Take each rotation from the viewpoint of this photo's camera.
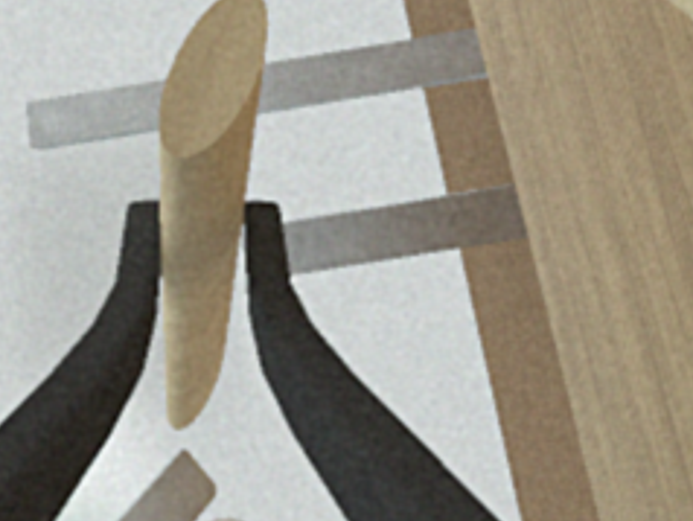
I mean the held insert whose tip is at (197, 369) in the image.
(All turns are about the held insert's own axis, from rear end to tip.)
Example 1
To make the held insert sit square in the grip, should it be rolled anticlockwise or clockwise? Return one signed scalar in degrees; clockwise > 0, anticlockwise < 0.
-21.4
